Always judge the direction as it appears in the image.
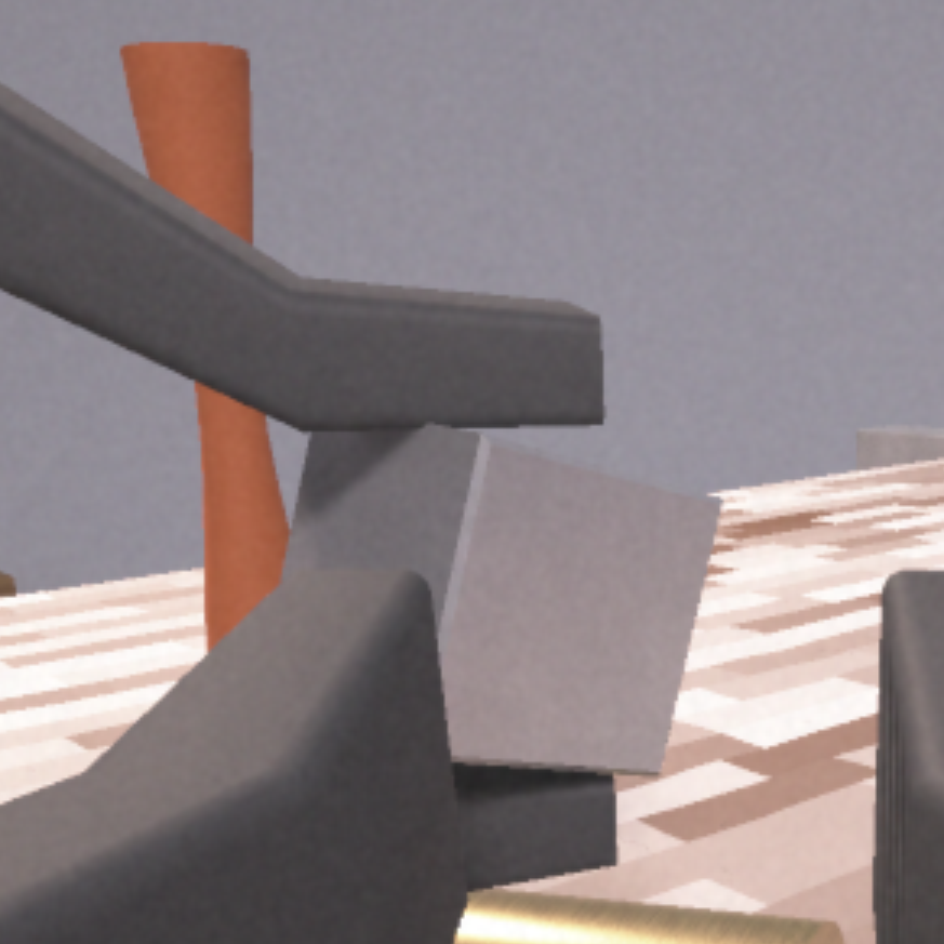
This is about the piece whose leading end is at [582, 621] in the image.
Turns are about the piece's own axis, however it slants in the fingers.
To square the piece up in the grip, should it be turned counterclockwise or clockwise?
Counterclockwise
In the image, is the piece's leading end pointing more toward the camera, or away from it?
Toward
